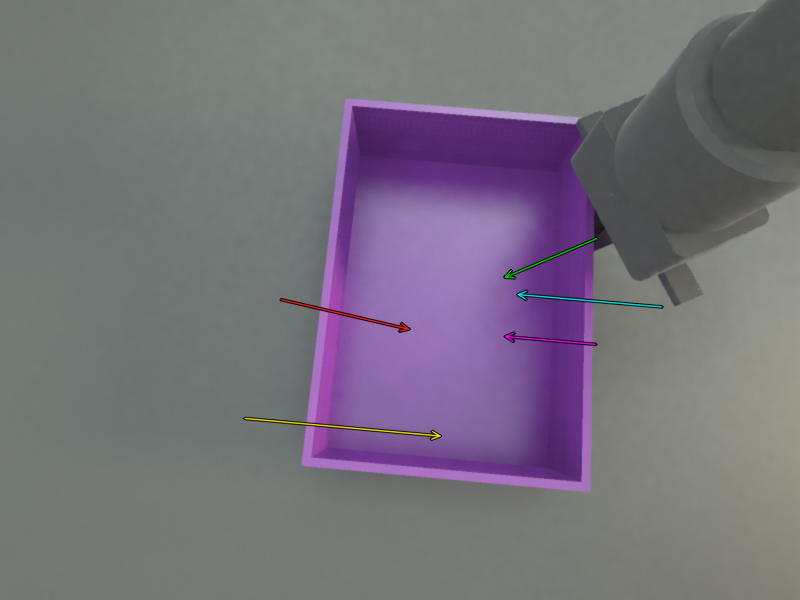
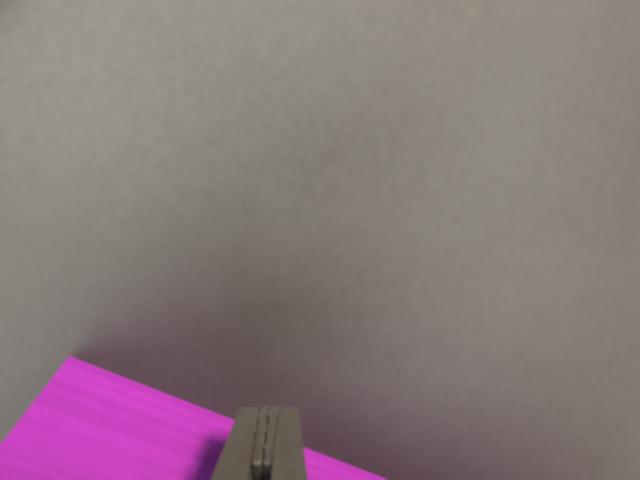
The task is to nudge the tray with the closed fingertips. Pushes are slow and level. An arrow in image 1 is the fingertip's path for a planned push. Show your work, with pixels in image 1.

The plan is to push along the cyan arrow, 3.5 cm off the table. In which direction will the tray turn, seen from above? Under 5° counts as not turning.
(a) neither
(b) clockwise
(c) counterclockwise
Center of mass: (450, 296)
Path: (661, 306) to (518, 294)
Looking along the push, its line passes 0.1 cm right of the center of mass.
That leaves almost no lever to turn it.
Answer: a
